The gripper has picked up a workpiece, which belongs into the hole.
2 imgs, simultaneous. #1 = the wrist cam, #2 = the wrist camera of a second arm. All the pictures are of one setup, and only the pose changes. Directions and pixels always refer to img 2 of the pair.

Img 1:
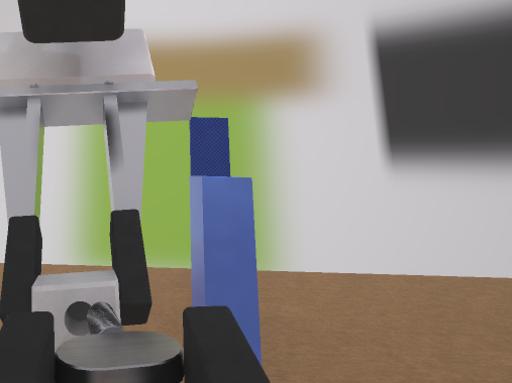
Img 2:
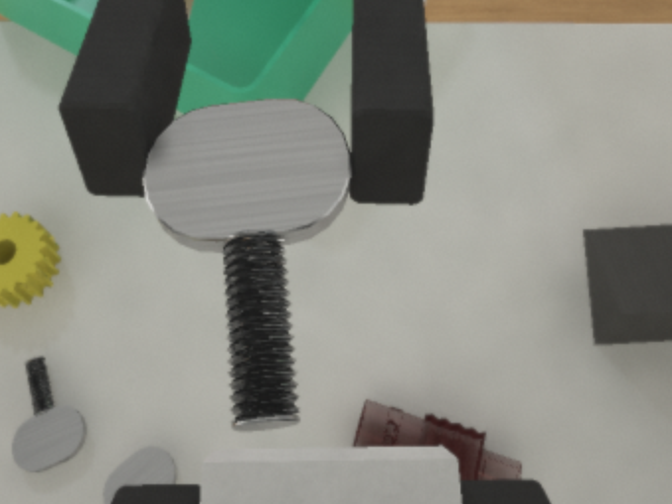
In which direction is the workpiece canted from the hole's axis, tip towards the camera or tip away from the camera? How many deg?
2° towards
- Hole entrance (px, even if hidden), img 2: (318, 452)
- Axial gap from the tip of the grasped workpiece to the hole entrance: 0.003 m

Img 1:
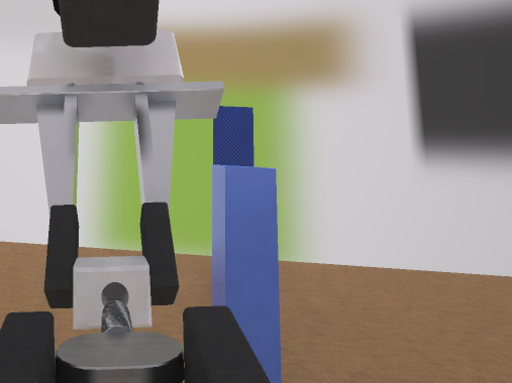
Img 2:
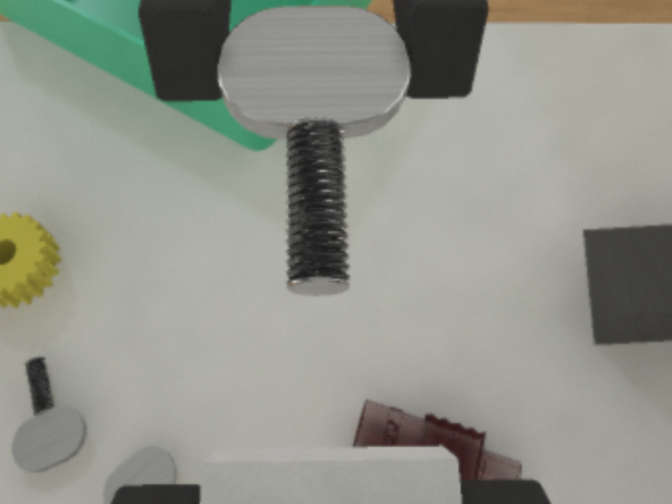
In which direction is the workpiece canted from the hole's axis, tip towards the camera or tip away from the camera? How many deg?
0°
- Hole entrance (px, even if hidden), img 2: (318, 452)
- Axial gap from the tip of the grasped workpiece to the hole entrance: 0.017 m

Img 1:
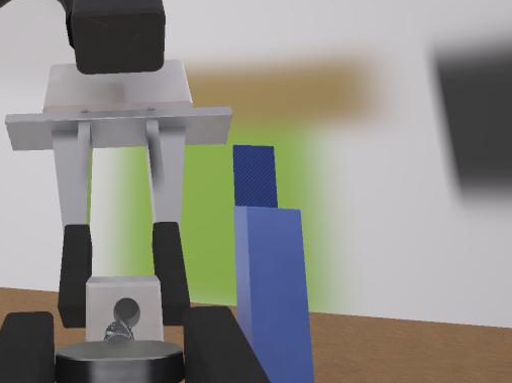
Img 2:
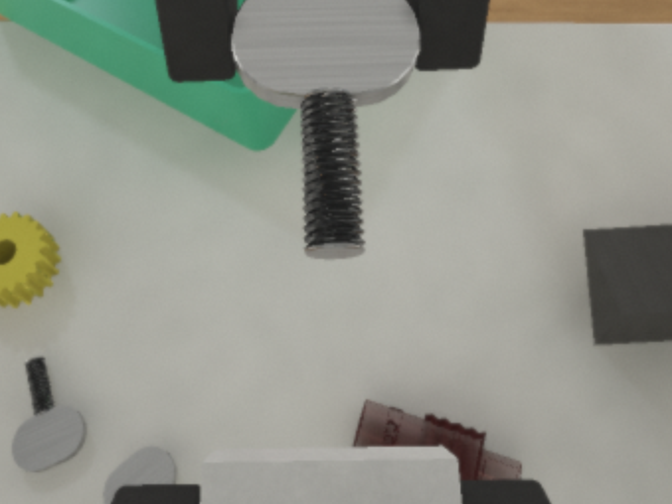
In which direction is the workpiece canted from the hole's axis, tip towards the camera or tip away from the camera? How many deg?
4° away
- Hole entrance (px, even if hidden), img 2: (318, 452)
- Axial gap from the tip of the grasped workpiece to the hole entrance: 0.022 m

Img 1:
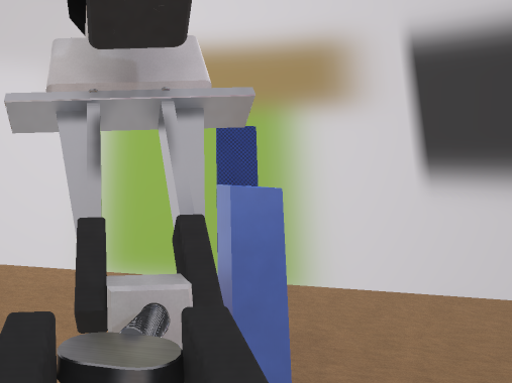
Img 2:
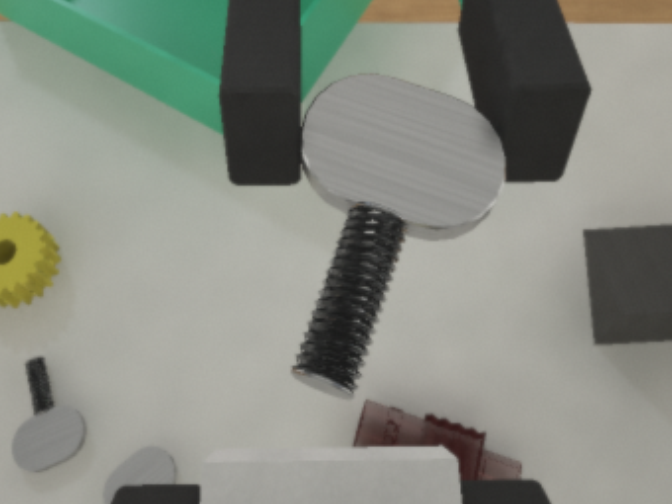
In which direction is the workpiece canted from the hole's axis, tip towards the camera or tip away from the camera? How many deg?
1° towards
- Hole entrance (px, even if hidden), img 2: (318, 452)
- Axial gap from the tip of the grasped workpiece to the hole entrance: 0.006 m
